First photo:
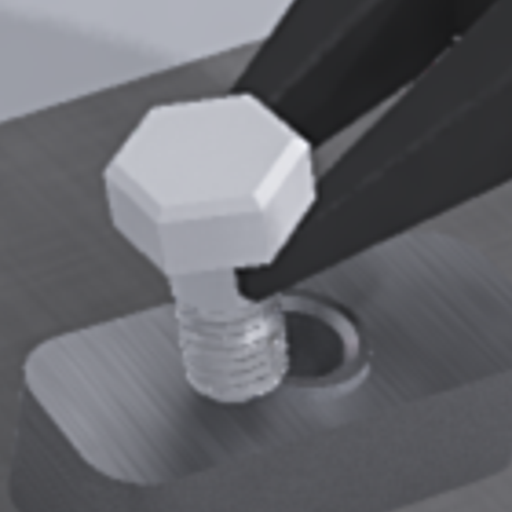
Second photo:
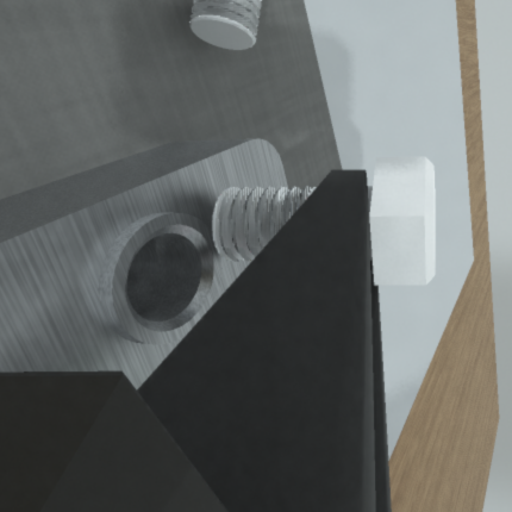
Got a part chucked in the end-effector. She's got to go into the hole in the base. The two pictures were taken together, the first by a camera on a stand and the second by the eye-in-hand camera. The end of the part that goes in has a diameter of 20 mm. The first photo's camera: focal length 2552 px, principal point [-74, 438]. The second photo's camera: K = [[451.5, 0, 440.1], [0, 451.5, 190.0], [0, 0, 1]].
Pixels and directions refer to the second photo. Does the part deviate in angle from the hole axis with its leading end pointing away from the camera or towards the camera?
towards
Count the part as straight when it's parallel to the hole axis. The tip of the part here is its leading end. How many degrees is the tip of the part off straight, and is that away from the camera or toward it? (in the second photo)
15.6°, toward the camera
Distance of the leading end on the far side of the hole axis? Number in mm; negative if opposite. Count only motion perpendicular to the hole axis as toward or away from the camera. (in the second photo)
13
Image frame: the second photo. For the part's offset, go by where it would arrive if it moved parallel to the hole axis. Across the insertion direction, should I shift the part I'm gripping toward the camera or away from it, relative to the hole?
I should shift it toward the camera.
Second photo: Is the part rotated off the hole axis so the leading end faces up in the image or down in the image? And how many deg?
down, 2.8°
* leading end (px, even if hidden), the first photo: [237, 366]
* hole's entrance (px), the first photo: [296, 336]
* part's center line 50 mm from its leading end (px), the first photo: [206, 166]
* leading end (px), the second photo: [229, 223]
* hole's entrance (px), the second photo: [174, 277]
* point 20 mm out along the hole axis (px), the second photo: [247, 281]
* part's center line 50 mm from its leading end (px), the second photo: [420, 222]
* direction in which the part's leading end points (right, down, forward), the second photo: [-1.00, 0.01, 0.00]
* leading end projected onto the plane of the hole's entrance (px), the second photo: [221, 223]
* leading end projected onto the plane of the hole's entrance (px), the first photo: [234, 377]
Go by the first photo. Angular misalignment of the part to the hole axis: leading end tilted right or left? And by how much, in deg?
right, 14.6°
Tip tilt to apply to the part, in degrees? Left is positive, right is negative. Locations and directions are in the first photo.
+14.6°
